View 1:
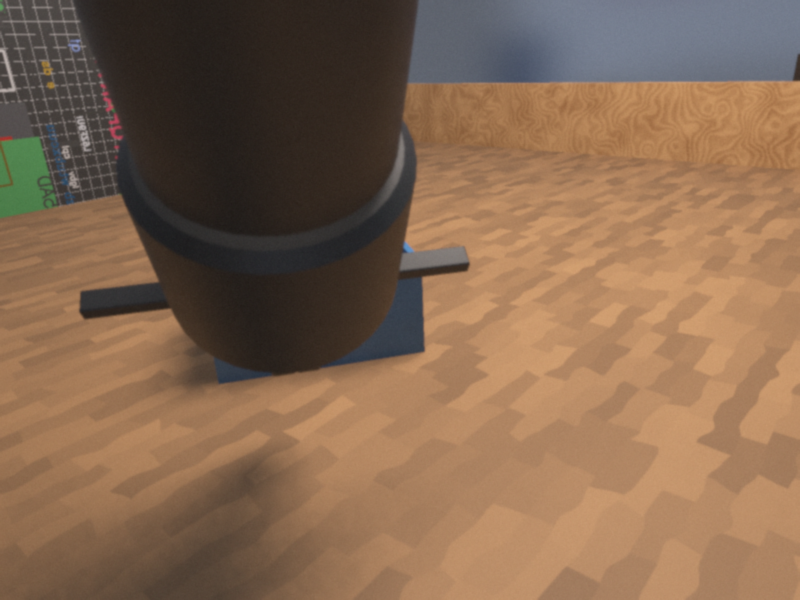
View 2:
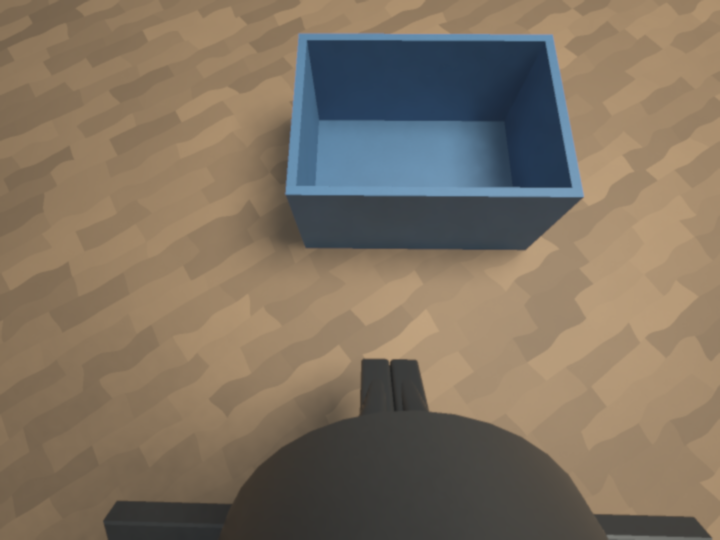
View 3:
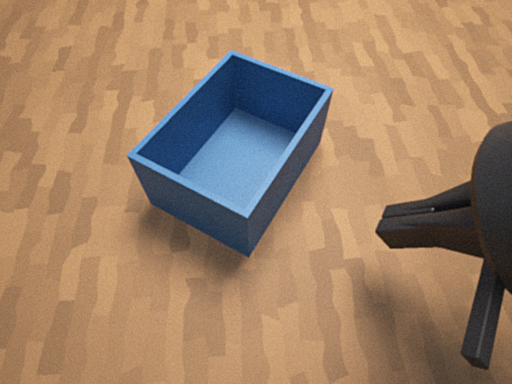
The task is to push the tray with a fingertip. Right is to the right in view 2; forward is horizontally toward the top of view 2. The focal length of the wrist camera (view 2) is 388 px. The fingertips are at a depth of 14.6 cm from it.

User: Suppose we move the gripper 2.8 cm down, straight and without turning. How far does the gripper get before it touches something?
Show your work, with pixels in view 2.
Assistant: Path of the gripper's tip: (388, 377) to (384, 380)
Height above the table: 4.6 cm to 1.8 cm
Nothing is in the way.
Answer: All the way
